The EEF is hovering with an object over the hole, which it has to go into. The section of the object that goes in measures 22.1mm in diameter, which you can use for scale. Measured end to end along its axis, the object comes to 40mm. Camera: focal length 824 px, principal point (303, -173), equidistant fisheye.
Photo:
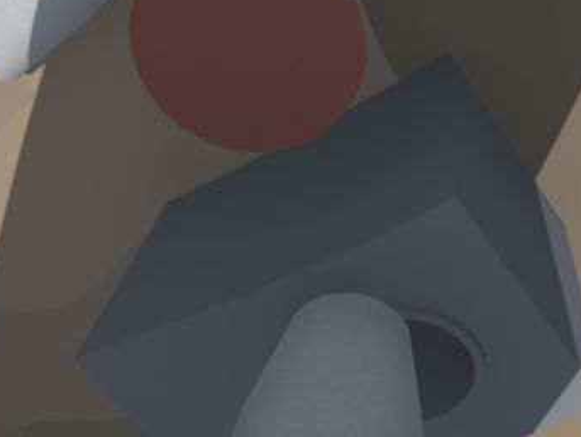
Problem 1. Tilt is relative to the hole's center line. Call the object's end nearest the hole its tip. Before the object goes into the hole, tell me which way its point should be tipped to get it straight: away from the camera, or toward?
Toward

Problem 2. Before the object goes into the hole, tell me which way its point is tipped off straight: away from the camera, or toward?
Away

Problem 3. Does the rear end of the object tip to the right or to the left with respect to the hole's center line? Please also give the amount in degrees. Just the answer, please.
1 degree left

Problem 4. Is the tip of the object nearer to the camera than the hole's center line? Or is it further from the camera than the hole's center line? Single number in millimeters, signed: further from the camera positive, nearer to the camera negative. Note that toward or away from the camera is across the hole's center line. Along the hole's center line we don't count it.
-6.7
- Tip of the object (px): (348, 340)
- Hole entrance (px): (396, 374)
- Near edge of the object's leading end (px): (353, 293)
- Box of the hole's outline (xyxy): [319, 318, 474, 424]
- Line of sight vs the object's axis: 38 degrees
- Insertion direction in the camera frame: [0.15, -0.10, 0.98]

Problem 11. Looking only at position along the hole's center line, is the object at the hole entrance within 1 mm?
Yes
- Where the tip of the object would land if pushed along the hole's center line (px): (349, 337)
